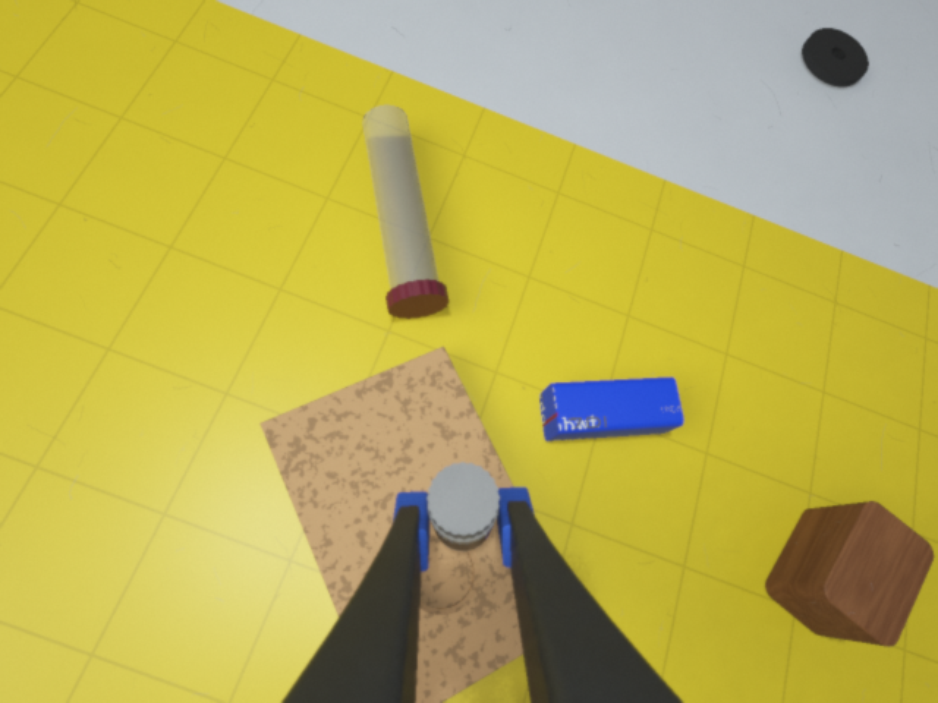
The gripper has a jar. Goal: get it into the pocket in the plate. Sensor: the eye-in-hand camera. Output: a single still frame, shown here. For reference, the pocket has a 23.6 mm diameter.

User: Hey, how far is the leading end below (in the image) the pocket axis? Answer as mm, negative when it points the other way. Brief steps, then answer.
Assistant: Leading end at [462, 521], pocket at [442, 573]
Gap along the axis ≈ 4.4 mm
Pushed straight in, it lands at [461, 521]
Its miss has a component of 51.2 px up in the image
Scale that way ≈ 2.92 px/mm
Offset = 51.2 / 2.92 = 17.5 mm
Final answer: -17.5
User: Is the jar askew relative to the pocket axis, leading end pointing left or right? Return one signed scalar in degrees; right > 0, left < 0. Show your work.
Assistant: Leading end at [462, 521]
50 mm back along its center line: [463, 500]
If it were straight, that would be at [489, 510]
The difference has a component of 25.8 px left
At about 3.48 px/mm, that's 25.8 / 3.48 = 7.4 mm
Its tail end leans asin(7.4 / 50) = 9° that way, so its leading end points right
Final answer: 9
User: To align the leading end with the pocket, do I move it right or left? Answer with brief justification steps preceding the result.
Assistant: Leading end at [462, 521], pocket at [442, 573]
Gap along the axis ≈ 4.4 mm
Pushed straight in, it lands at [461, 521]
Its miss has a component of 18.3 px right
Scale that way ≈ 2.76 px/mm
Offset = 18.3 / 2.76 = 6.6 mm
Final answer: left
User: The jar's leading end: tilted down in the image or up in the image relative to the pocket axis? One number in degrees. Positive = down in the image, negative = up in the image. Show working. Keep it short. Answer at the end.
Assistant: Leading end at [462, 521]
50 mm back along its center line: [463, 500]
If it were straight, that would be at [489, 510]
The difference has a component of 9.8 px up in the image
At about 3.63 px/mm, that's 9.8 / 3.63 = 2.7 mm
Its tail end leans asin(2.7 / 50) = 3° that way, so its leading end points down in the image
Final answer: 3
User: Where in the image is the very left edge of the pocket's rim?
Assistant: [408, 573]
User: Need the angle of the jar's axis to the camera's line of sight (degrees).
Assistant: 7 deg
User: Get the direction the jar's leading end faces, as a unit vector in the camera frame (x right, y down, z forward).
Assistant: [-0.01, 0.38, 0.93]
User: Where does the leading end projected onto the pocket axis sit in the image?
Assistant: [443, 573]
